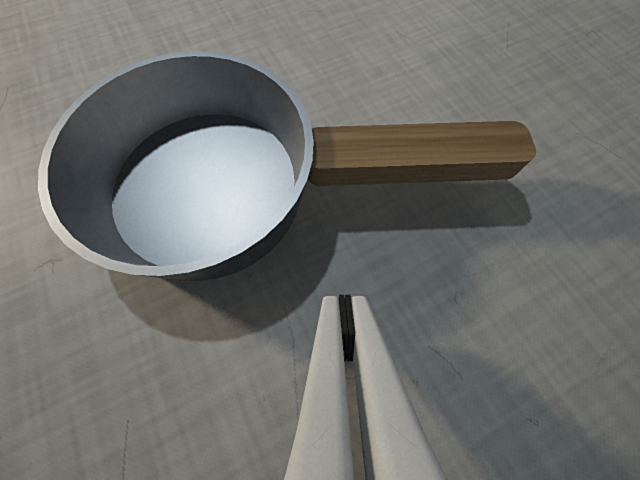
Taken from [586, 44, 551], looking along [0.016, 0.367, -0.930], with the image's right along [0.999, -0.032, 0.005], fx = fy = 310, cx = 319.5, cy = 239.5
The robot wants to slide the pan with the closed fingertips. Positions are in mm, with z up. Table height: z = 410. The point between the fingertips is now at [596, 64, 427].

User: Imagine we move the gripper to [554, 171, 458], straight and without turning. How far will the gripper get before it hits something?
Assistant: About 36 mm

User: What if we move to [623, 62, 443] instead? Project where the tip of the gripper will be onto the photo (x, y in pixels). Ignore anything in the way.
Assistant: [423, 301]

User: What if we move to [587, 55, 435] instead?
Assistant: [320, 329]
